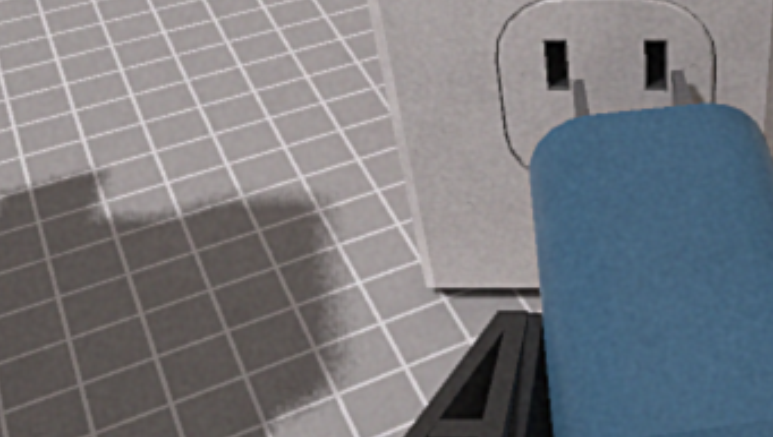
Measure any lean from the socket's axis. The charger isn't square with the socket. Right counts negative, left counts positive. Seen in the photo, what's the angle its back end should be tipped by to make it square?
9°
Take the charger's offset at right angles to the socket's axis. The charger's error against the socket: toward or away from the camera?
Away
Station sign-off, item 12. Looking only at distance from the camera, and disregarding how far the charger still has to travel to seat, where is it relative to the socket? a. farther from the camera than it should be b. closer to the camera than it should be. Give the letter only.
a
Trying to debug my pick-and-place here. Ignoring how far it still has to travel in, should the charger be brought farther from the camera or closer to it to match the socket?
Closer
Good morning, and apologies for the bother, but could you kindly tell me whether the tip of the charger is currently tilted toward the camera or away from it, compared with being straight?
Away
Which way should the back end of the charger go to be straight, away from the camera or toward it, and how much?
Away from the camera, 2 degrees.
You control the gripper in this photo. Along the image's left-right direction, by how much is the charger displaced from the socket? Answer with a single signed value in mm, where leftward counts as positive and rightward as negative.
-3.1 mm
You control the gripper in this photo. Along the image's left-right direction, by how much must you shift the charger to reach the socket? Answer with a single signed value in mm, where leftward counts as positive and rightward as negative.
+3.1 mm
